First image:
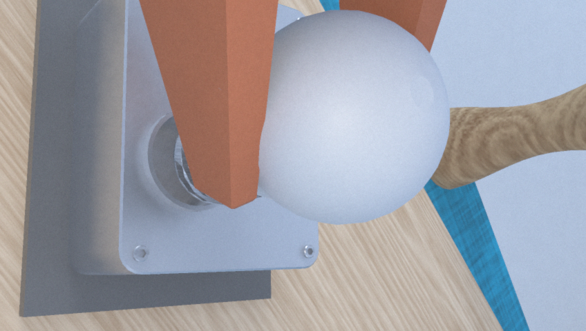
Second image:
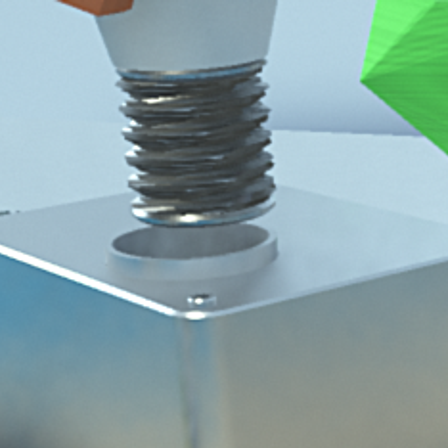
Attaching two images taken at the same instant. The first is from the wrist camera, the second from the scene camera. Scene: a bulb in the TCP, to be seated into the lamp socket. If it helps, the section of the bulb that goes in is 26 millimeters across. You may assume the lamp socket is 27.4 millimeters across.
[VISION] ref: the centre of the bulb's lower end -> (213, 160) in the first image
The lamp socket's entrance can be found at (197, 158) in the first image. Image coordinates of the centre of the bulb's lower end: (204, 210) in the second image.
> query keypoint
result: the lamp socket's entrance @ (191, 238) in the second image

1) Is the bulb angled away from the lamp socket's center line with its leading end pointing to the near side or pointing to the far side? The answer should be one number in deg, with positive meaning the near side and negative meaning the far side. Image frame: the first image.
-1.4
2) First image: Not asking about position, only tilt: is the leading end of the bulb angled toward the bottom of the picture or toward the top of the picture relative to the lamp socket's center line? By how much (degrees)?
0.0°
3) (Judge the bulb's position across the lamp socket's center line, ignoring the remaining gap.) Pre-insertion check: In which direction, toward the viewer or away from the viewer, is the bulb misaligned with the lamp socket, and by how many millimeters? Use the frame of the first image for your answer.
Away from the viewer, 1.9 mm
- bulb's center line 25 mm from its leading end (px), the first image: (262, 144)
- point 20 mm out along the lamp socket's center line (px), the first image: (234, 145)
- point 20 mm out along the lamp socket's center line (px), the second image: (181, 123)
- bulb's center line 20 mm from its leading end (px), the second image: (193, 94)
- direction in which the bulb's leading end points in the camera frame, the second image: [0.05, 0.92, 0.38]
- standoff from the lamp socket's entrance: 4.7 mm
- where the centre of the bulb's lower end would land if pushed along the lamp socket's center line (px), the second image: (206, 237)
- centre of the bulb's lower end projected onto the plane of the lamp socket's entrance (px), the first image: (205, 162)
